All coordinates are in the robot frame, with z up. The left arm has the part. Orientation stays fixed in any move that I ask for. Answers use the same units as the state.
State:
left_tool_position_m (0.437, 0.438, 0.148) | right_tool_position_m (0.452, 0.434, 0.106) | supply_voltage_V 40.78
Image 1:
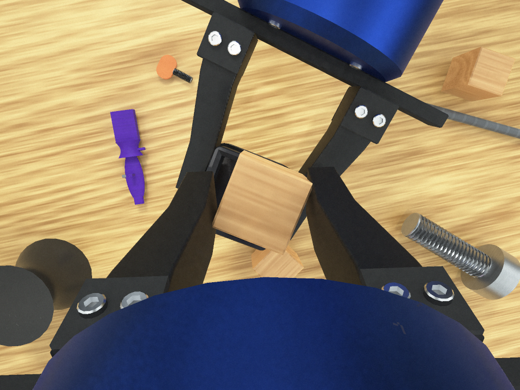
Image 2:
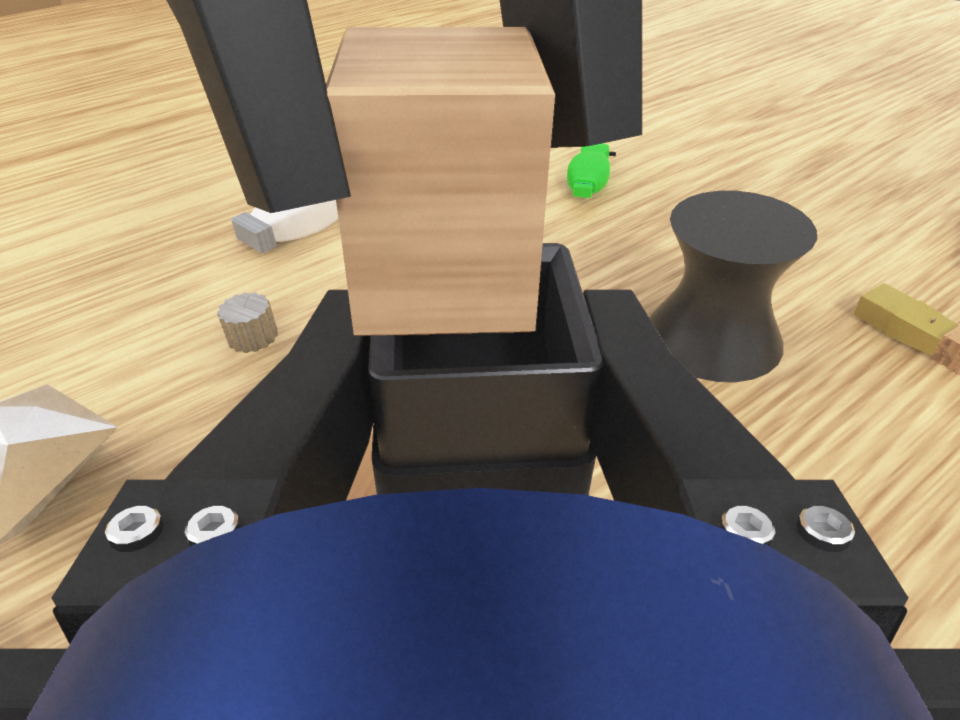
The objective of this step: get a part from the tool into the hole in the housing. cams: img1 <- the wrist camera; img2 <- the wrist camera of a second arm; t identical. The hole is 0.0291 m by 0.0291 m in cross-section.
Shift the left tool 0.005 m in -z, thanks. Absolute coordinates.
(0.437, 0.438, 0.143)
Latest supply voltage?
40.78 V
